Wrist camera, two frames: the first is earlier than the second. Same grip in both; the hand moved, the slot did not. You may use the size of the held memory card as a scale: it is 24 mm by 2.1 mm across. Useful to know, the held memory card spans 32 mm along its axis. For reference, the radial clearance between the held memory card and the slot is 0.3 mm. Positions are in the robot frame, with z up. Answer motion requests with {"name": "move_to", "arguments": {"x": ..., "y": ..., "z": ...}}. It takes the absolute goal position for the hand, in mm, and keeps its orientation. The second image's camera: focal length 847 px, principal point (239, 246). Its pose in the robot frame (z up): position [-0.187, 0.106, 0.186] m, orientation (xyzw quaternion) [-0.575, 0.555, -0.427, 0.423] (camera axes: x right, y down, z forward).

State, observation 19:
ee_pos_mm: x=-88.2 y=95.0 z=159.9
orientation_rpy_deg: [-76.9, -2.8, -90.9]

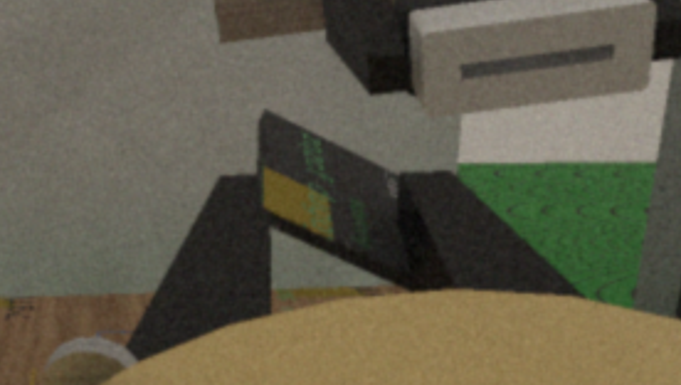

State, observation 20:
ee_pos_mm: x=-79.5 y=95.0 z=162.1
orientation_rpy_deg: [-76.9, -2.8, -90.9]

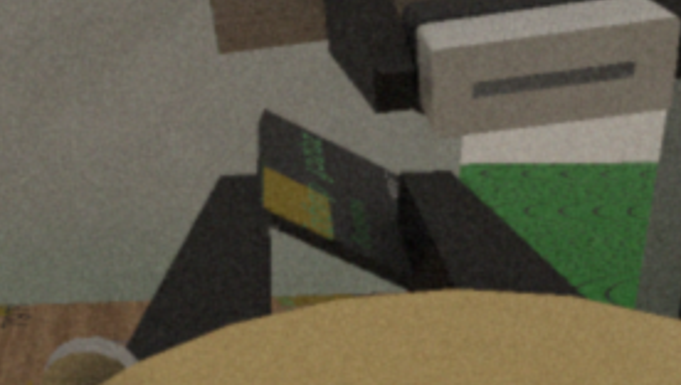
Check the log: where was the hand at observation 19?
x=-88.2 y=95.0 z=159.9
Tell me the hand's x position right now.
-79.5 mm
